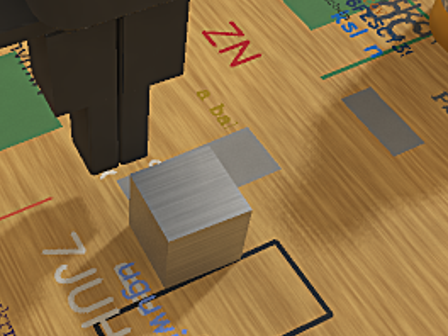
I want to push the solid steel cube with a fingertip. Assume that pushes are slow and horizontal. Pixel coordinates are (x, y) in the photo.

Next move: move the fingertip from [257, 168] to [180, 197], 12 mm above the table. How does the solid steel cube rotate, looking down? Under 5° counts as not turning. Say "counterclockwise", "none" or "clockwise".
counterclockwise
